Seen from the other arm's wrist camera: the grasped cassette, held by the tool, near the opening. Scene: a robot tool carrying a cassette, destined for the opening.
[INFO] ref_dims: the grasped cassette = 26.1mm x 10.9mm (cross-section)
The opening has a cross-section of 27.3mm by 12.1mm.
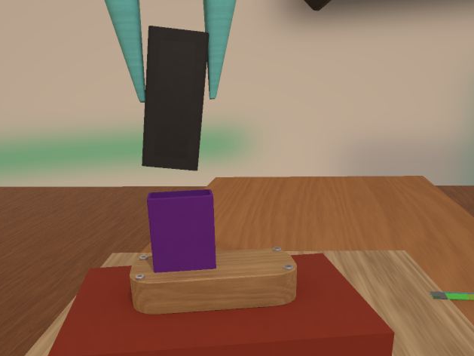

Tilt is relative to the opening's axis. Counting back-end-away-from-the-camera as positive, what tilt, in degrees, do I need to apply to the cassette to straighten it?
-3 degrees

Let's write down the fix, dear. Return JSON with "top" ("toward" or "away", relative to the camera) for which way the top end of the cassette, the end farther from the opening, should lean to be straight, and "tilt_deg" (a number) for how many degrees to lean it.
{"top": "toward", "tilt_deg": 3}

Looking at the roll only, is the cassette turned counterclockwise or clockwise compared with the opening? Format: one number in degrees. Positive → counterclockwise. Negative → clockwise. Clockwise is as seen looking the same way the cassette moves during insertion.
0

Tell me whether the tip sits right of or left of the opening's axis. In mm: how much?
3.8 mm left

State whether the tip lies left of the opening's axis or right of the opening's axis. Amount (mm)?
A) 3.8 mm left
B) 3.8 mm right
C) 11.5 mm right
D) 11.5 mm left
A

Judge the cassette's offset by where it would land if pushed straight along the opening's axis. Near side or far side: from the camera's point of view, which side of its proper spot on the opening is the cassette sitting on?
Far side

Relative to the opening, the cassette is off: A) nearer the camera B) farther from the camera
B

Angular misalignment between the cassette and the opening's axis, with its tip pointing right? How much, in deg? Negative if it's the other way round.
-8

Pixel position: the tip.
(169, 167)

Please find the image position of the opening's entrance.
(180, 193)

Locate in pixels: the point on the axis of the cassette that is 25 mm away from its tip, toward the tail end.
(173, 112)

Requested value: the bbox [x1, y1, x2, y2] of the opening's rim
[149, 189, 210, 198]

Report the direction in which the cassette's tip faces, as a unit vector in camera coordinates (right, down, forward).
[-0.09, 0.95, 0.31]

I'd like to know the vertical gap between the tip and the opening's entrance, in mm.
10.3

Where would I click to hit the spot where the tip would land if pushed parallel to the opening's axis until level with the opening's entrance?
(171, 189)
